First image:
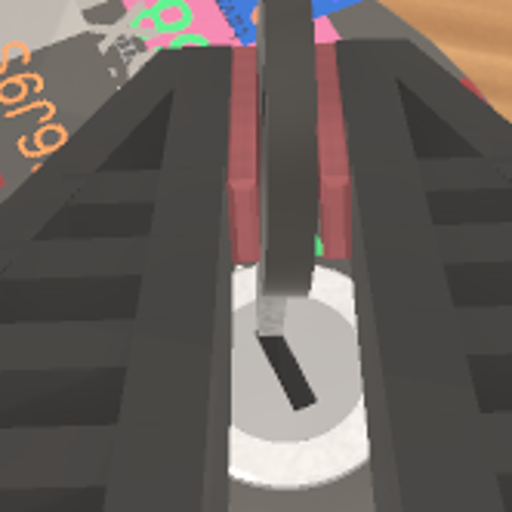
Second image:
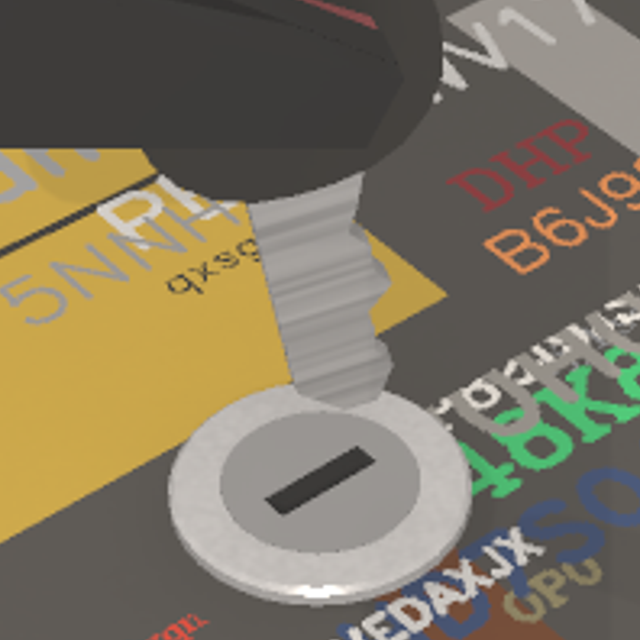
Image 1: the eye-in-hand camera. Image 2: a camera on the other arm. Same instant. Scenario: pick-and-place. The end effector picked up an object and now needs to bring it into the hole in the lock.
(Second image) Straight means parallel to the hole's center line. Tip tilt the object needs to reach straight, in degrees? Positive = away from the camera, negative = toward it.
-6°
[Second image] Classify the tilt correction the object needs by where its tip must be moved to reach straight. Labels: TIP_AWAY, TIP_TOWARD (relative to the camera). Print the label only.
TIP_TOWARD
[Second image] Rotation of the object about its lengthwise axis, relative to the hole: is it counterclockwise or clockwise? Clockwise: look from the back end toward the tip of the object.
clockwise
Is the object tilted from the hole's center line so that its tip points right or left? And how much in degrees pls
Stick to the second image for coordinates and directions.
right, 7°
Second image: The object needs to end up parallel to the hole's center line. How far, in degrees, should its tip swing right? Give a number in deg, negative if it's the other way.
-7
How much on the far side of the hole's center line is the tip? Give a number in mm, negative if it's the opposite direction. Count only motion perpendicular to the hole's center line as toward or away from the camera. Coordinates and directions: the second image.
2.0
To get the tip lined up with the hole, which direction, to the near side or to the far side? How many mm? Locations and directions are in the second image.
near side, 2.0 mm
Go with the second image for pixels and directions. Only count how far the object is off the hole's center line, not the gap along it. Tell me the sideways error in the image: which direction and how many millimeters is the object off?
Right, 2.8 mm
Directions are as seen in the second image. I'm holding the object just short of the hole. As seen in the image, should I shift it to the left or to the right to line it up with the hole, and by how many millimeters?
To the left, 2.8 mm
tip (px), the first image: (267, 300)
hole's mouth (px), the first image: (285, 366)
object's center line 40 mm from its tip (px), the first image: (290, 70)
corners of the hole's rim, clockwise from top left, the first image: (253, 331), (276, 322), (318, 402), (294, 412)
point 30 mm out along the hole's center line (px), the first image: (275, 179)
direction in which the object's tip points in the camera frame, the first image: [-0.01, 0.40, 0.92]
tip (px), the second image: (357, 394)
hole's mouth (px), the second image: (320, 480)
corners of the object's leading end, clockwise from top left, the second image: (336, 390), (370, 379), (378, 399), (344, 410)
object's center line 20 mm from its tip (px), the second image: (310, 188)
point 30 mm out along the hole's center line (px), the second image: (303, 138)
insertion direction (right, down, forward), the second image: [-0.05, 0.65, 0.76]
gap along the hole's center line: 6.3 mm
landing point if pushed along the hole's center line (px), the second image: (359, 459)
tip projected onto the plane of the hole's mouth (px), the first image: (270, 333)
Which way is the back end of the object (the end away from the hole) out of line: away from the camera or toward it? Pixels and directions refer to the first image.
Toward it
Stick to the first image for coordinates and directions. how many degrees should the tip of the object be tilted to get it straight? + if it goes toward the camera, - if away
+9°
